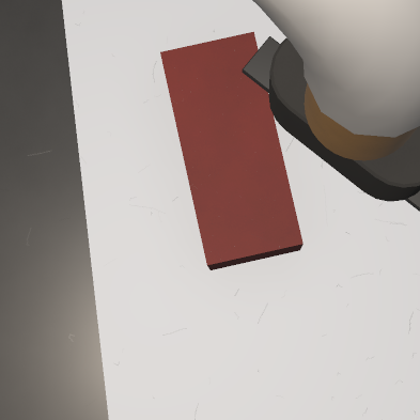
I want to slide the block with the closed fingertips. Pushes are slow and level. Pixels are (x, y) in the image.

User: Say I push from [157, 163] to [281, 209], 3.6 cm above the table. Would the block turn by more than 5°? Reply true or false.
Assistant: true
